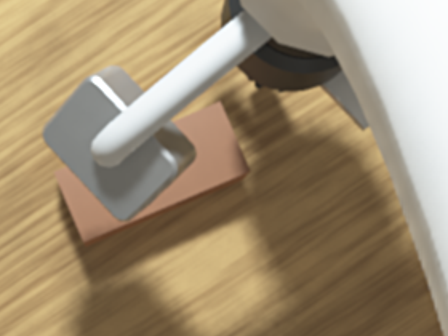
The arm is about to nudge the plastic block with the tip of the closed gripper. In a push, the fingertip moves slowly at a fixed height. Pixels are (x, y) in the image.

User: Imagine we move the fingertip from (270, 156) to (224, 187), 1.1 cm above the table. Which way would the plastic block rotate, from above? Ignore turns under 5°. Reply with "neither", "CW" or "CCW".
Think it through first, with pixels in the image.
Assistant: In the image, it goes mostly left.
The center of mass is at (151, 175).
The push's line passes below the center of mass.
Pushing left, below the center of mass, turns it clockwise.
Answer: CW
